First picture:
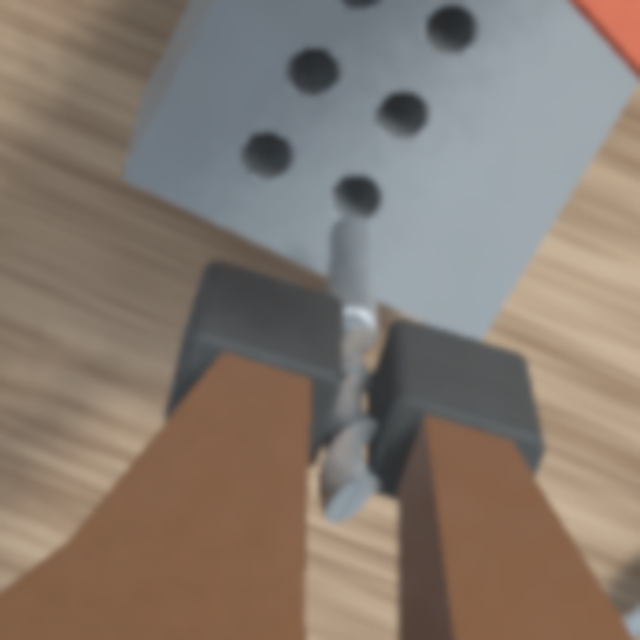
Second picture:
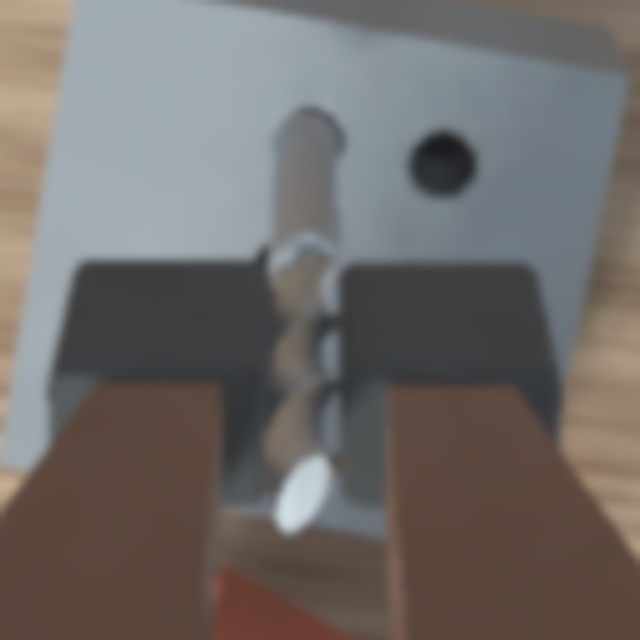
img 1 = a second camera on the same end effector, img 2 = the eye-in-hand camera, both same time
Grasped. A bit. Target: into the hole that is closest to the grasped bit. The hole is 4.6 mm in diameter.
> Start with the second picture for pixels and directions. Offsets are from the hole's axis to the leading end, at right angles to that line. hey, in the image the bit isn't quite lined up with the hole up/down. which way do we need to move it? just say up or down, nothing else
down
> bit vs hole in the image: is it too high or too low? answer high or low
high
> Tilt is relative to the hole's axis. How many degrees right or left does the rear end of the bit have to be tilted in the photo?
2° left.
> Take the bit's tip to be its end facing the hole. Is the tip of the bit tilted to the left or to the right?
The tip is tilted to the left.
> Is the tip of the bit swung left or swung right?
It's swung left.
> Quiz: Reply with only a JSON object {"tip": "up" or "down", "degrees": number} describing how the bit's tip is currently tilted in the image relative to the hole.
{"tip": "up", "degrees": 6}
